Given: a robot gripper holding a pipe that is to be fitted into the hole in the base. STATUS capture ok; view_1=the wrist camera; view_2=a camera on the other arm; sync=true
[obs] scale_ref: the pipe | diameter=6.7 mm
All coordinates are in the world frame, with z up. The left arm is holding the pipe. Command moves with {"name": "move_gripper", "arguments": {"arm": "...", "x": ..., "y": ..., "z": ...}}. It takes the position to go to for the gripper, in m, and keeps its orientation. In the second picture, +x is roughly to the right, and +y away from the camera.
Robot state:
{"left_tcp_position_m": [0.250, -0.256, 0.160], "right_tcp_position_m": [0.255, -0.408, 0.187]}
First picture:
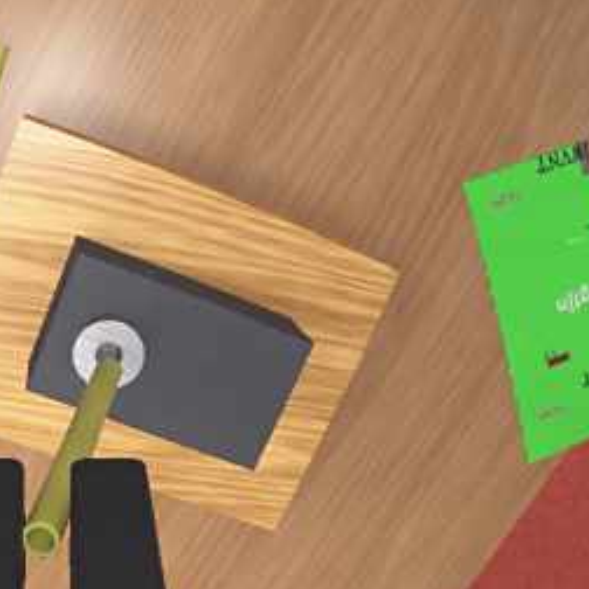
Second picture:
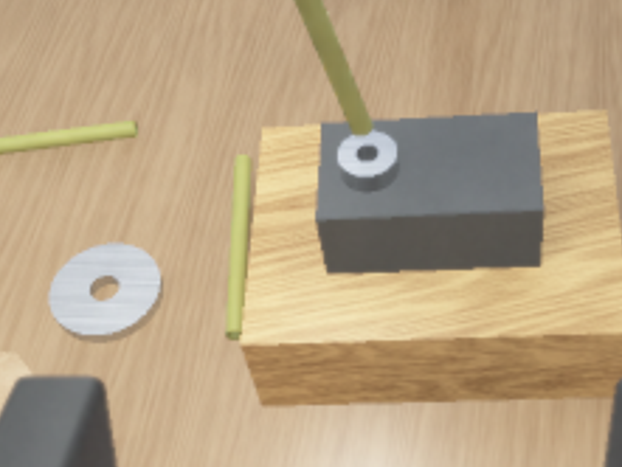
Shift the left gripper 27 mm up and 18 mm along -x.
{"name": "move_gripper", "arguments": {"arm": "left", "x": 0.232, "y": -0.256, "z": 0.187}}

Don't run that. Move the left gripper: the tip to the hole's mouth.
{"name": "move_gripper", "arguments": {"arm": "left", "x": 0.251, "y": -0.255, "z": 0.148}}
